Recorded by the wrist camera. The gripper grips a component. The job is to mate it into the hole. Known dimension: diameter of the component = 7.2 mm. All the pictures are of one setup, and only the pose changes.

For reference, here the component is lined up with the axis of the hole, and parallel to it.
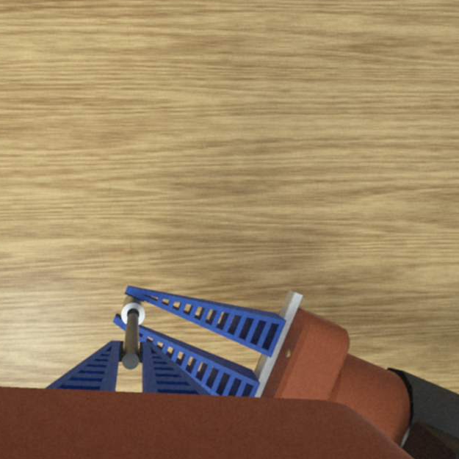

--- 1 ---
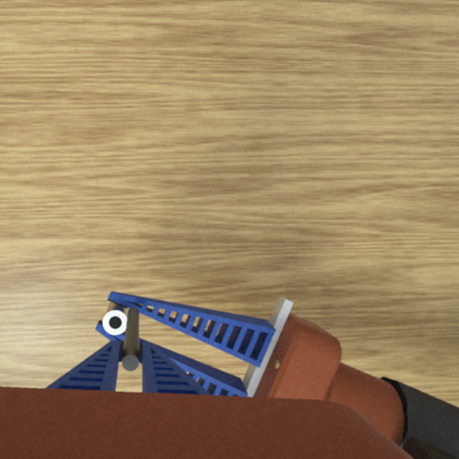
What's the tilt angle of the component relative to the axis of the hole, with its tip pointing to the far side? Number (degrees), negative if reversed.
-2
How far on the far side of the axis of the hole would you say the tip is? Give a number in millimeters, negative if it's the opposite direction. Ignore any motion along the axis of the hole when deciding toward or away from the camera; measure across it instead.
-7.3
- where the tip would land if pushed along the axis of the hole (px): [133, 313]
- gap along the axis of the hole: 0.3 mm

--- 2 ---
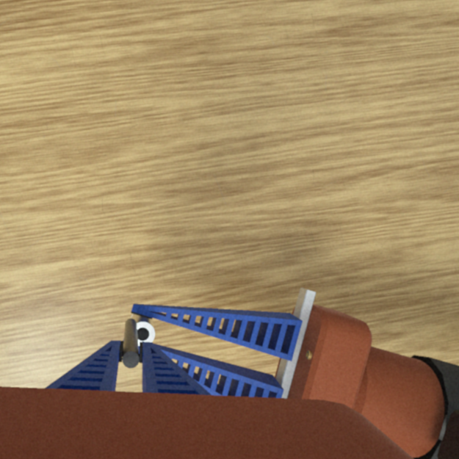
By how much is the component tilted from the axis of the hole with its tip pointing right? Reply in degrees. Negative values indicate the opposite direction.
-1
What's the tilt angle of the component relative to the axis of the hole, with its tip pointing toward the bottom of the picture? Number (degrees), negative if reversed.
2
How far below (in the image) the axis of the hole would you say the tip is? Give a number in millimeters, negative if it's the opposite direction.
-6.1
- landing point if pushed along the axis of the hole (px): [130, 324]
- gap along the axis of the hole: 0.3 mm

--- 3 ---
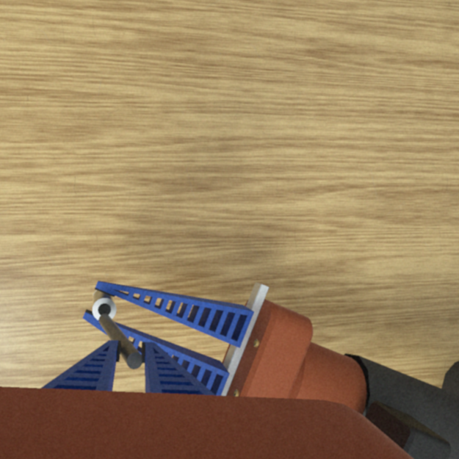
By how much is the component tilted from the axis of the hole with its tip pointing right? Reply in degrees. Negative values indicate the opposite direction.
-9
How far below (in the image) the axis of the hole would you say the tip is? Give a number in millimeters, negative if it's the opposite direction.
3.5
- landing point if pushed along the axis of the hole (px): [104, 315]
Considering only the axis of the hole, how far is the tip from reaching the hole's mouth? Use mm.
Unclear when looking along the axis: probably 0 to 22 mm. A look from the side would settle it.

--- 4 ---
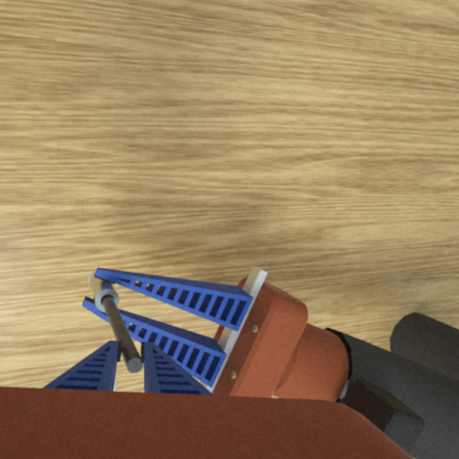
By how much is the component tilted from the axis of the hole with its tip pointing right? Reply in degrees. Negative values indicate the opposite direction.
0
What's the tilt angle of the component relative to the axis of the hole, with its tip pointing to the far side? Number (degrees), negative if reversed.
0
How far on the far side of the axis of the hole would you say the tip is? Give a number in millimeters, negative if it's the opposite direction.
0.0
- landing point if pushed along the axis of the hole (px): [107, 300]
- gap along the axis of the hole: 4.4 mm

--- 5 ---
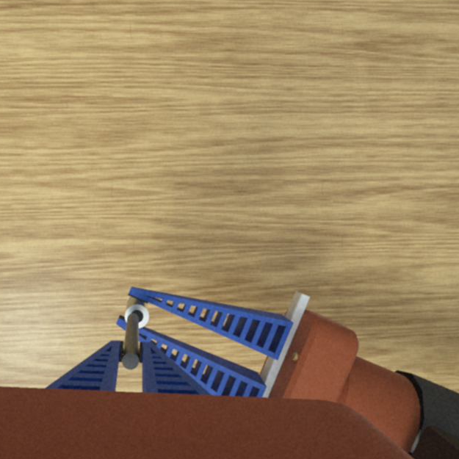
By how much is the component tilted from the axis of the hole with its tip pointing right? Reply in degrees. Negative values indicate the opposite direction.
0
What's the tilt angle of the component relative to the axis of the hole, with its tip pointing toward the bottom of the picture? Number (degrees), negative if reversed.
0
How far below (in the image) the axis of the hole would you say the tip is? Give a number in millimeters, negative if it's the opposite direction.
0.0
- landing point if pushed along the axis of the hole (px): [133, 316]
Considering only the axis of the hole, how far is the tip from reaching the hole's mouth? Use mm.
Unclear when looking along the axis: probably 0 to 18 mm. A look from the side would settle it.

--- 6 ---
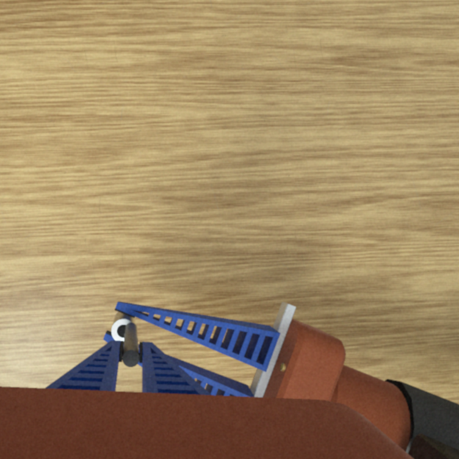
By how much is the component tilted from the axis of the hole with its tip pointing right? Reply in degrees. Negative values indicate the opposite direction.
-1
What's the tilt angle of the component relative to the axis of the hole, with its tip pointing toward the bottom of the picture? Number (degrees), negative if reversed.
3
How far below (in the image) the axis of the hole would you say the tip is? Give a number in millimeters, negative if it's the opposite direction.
-3.1
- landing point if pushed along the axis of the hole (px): [131, 326]
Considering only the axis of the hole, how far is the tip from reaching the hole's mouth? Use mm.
Unclear when looking along the axis: probably 0 to 17 mm. A look from the side would settle it.
